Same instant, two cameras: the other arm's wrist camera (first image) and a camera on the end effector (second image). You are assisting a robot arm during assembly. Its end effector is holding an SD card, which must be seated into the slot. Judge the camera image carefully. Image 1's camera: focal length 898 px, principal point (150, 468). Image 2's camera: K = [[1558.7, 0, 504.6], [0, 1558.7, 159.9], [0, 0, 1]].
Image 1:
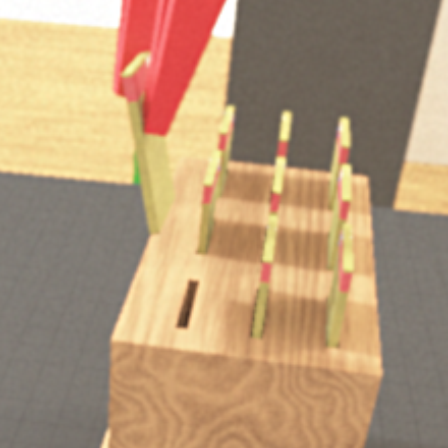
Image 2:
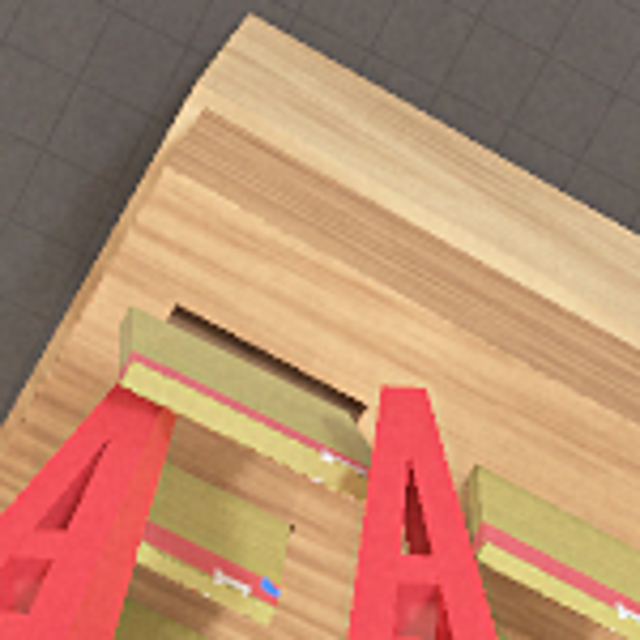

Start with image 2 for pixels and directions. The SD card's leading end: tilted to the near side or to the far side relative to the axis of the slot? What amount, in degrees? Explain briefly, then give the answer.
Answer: Leading end at (236, 369)
30 mm back along its center line: (263, 435)
If it were straight, that would be at (195, 502)
The difference has a component of 75.7 px to the near side
At about 11.76 px/mm, that's 75.7 / 11.76 = 6.4 mm
Its rear end leans asin(6.4 / 30) = 12° that way, so its leading end points to the far side
So: Far side, 12°
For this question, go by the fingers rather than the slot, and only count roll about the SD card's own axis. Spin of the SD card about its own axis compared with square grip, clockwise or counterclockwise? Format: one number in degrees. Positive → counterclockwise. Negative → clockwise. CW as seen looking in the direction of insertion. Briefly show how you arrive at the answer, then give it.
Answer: Across its leading end, its midline runs from (231, 378) to (241, 359)
Square in the fingers, that would run from (235, 379) to (236, 358)
So it's rolled about 25° clockwise
So: -25
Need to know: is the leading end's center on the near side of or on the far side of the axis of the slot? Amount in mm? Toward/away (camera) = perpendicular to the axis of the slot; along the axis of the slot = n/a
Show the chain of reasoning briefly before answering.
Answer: Image 2: leading end at (236, 369), slot at (267, 365)
Image 1: leading end at (163, 215), slot at (188, 303)
Let g be the gap along the axis, d the offset away from image 2's camera, and s the offset to the right in image 2
s ≈ -3.0 mm
In image 2 it looks 1.0 mm out along the axis: 0.36 g + 0.93 d + 0.02 s = 1.0
In image 1 it looks 18.5 mm out along the axis: 0.88 g + 0.08 d + 0.47 s = 18.5
Solving: g = 23.3 mm, d = -7.9 mm
So: Near side, 7.9 mm
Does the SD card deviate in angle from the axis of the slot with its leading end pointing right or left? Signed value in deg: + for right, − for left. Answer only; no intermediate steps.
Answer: -7
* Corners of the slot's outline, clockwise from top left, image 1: (188, 279), (200, 280), (187, 329), (175, 327)
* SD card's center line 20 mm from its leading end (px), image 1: (147, 122)
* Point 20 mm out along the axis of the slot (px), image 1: (195, 224)
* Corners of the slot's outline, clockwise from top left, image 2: (176, 303), (368, 405), (355, 426), (163, 324)
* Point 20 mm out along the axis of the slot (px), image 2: (249, 434)
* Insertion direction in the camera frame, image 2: [-0.06, -0.22, 0.97]
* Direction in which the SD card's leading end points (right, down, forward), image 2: [-0.24, -0.05, 0.97]
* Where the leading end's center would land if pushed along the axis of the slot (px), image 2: (258, 296)
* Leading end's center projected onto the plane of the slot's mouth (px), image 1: (157, 309)
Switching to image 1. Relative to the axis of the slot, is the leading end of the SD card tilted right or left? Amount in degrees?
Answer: Right, 13°
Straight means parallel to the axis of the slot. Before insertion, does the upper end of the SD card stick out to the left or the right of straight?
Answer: left
